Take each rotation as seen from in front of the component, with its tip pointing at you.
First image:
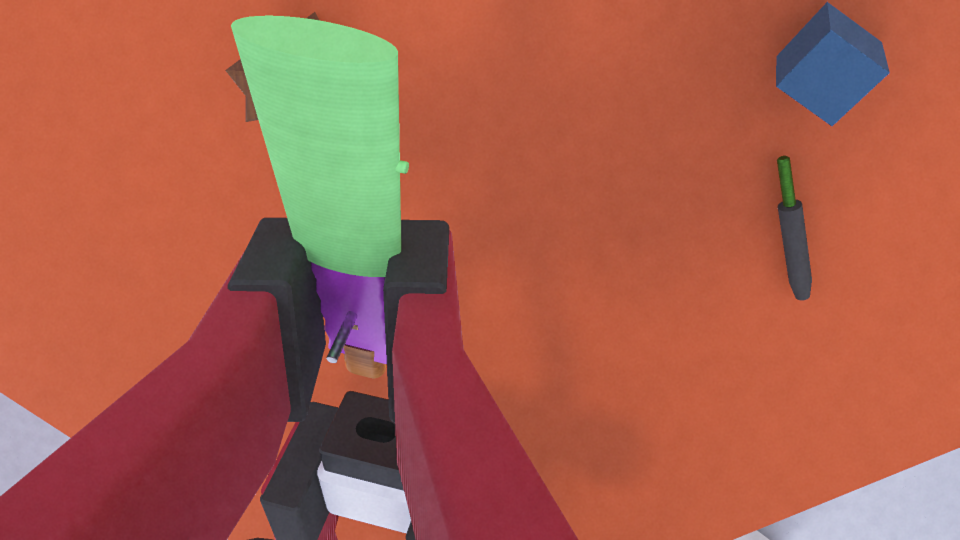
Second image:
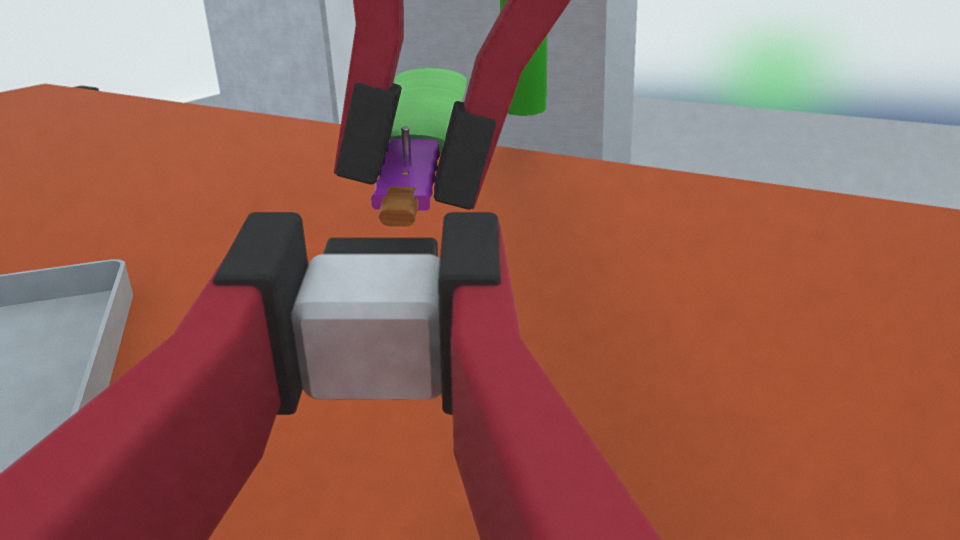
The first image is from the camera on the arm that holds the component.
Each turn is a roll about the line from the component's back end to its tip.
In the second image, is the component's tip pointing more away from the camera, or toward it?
toward

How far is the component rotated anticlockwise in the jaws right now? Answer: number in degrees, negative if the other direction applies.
15
